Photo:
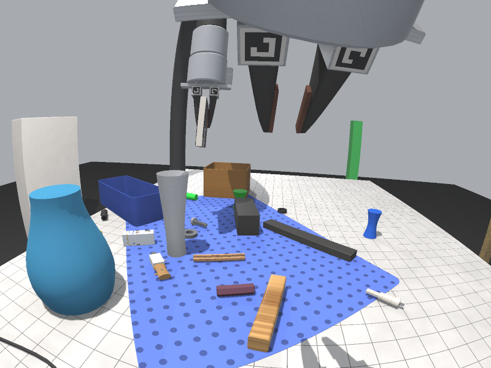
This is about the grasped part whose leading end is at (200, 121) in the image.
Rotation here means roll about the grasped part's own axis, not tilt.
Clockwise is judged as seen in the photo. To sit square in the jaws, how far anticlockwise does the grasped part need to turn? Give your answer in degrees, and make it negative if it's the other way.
+2

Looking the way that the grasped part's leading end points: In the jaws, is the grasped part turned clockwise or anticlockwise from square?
Anticlockwise

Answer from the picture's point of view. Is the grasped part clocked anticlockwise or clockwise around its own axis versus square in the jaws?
Clockwise

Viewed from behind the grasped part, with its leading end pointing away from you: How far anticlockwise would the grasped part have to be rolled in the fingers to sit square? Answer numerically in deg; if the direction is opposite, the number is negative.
-2
